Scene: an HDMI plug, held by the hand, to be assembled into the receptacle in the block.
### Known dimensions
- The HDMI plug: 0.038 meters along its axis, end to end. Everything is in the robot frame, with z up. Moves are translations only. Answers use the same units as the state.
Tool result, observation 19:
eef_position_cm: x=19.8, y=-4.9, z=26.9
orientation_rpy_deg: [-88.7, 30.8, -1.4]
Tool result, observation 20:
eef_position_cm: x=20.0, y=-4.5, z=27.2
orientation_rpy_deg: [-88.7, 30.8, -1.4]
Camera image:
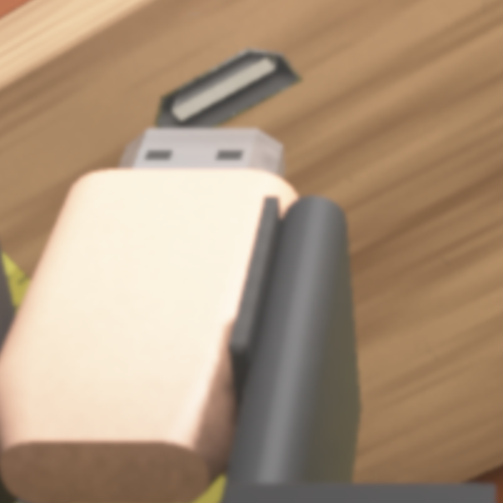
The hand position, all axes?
x=20.0, y=-4.5, z=27.2

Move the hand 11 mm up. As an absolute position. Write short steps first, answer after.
Now at x=20.0, y=-4.5, z=27.2
Move by x=0.0, y=0.0, z=1.1
x: 20.0 + 0.0 = 20.0
y: -4.5 + 0.0 = -4.5
z: 27.2 + 1.1 = 28.3
Answer: x=20.0, y=-4.5, z=28.3

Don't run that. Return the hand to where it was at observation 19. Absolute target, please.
x=19.8, y=-4.9, z=26.9
